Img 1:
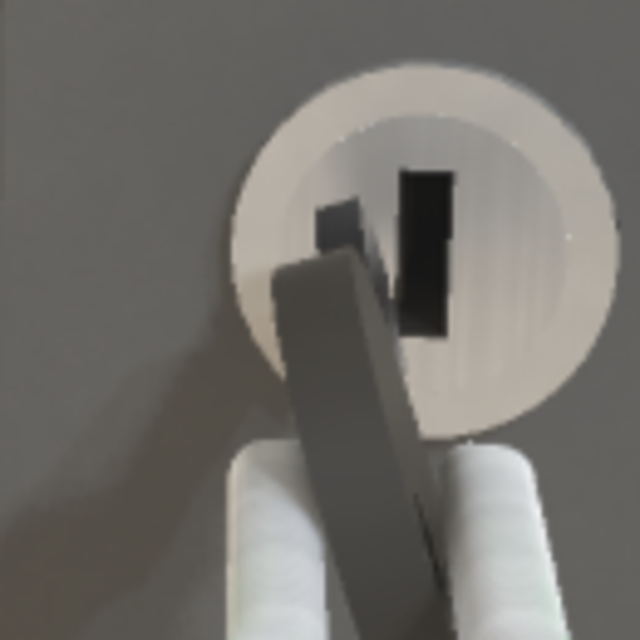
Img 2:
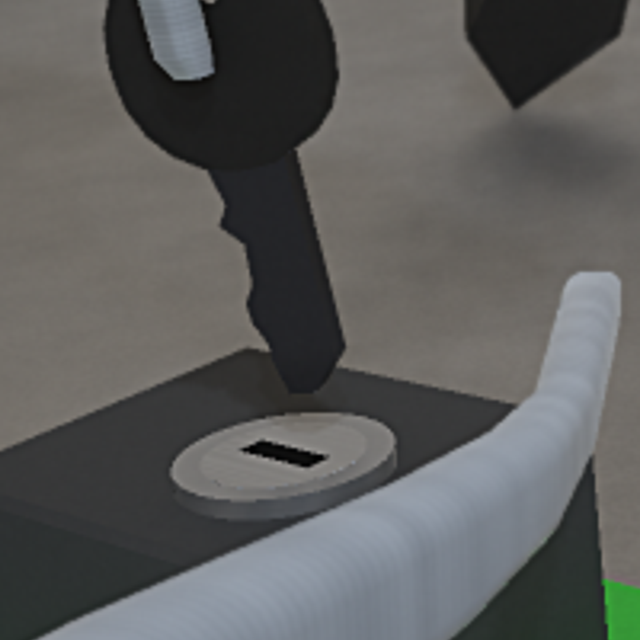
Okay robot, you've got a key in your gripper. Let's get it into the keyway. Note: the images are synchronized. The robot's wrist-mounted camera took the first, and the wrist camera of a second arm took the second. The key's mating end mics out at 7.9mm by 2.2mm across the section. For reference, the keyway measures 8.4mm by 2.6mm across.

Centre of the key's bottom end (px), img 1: (359, 260)
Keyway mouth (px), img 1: (423, 254)
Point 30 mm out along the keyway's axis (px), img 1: (392, 425)
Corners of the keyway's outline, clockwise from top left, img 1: (399, 169), (454, 171), (447, 339), (392, 336)
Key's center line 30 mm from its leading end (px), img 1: (382, 501)
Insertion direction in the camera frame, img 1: [0.11, -0.23, 0.97]
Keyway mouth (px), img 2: (284, 454)
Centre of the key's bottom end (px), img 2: (307, 388)
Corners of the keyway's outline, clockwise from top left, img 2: (238, 451), (261, 440), (330, 457), (307, 468)
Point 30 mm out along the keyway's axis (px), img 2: (240, 108)
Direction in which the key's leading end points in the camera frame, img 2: [0.18, 0.94, 0.28]
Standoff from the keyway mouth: 5.1 mm
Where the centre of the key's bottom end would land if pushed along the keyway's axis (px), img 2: (314, 444)
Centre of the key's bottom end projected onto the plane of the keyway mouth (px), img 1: (365, 236)
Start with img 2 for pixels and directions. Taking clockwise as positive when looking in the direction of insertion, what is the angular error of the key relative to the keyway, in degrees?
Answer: -18°
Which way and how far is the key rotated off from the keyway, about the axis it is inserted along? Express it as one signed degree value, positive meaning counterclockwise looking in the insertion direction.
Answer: +18°
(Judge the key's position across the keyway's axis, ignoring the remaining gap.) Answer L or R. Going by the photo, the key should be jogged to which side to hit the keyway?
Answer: L
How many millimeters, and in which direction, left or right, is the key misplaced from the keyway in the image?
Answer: 2.6 mm, right
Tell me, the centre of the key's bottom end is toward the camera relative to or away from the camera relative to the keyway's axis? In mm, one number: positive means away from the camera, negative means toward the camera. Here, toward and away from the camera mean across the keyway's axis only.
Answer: 1.3
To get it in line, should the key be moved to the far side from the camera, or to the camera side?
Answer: To the camera side, 1.3 mm.
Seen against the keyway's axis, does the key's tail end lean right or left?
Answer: Left
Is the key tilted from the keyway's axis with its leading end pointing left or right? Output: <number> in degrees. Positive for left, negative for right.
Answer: -7
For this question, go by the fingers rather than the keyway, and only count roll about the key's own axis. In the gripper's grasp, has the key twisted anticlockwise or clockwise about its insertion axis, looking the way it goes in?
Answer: Anticlockwise
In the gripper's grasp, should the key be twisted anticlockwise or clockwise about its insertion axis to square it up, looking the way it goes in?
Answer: Clockwise
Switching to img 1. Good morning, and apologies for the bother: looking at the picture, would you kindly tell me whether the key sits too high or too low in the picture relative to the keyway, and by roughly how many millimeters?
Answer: Too high, by 0.8 mm
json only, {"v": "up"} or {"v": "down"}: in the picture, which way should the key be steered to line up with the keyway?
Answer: {"v": "down"}
